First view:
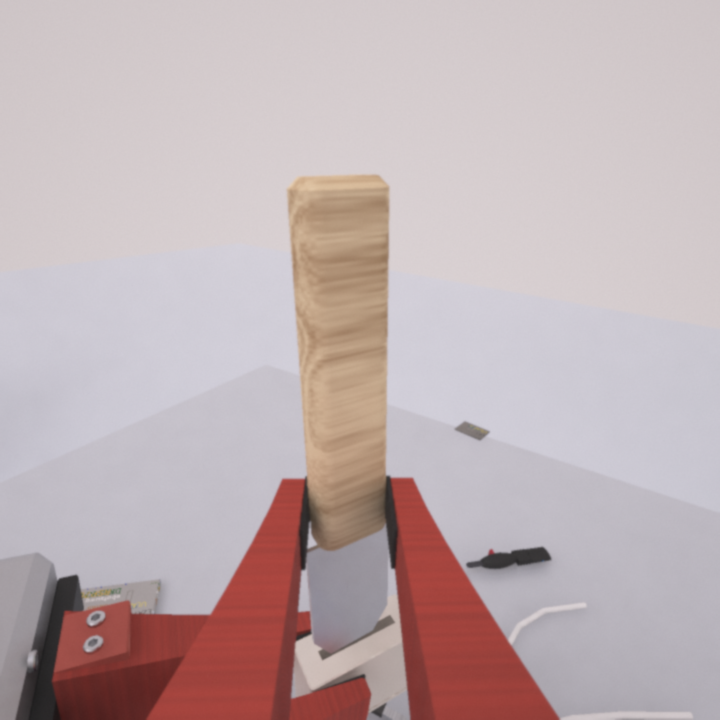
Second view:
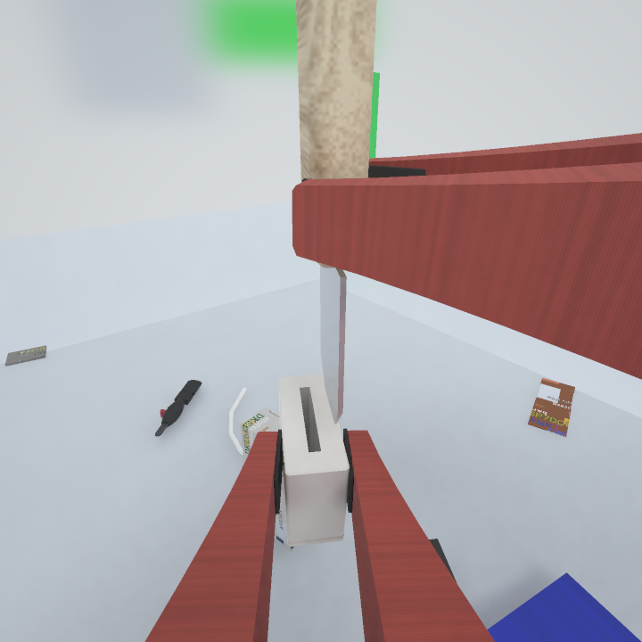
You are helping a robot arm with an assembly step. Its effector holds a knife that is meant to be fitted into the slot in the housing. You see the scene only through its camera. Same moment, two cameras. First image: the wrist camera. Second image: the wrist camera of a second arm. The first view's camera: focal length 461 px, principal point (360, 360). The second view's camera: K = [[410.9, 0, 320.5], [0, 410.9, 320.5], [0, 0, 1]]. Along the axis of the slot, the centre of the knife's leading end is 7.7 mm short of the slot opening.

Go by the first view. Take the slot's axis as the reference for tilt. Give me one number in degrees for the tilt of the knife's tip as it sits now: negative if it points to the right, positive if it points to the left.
-2°
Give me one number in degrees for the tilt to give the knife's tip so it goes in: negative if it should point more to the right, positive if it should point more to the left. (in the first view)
+2°
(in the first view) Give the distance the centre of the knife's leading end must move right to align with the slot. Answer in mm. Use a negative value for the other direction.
1.7
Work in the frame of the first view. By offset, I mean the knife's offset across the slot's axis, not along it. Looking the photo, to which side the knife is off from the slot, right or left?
Left
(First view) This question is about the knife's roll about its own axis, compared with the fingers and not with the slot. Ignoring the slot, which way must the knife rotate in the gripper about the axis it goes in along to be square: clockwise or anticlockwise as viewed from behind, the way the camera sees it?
clockwise
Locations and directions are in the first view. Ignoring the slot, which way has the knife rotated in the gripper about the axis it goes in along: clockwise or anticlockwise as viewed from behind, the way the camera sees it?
anticlockwise
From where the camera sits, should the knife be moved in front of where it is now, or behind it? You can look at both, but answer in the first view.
behind
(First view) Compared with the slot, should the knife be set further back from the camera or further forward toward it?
Further back
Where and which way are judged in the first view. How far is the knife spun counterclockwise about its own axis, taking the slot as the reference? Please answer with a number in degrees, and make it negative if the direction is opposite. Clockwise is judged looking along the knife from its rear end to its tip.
1
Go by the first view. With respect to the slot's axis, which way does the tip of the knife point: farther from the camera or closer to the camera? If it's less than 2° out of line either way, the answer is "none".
none
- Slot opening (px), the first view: (357, 636)
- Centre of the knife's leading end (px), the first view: (351, 640)
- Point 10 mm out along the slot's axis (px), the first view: (358, 614)
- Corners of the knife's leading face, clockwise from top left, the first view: (330, 651), (371, 628), (372, 630), (331, 653)
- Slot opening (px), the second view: (309, 416)
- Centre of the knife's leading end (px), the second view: (330, 404)
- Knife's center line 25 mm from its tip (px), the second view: (331, 319)
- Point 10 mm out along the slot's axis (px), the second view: (309, 387)
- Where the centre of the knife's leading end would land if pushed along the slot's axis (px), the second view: (329, 427)
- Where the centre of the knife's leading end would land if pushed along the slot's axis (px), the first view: (351, 657)
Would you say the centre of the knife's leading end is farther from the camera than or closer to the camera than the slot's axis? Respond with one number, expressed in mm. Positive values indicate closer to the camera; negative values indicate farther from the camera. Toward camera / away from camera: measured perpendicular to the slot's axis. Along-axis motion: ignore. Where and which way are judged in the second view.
4.0
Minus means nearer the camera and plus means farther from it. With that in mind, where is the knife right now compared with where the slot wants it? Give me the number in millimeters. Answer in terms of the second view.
-4.0 mm
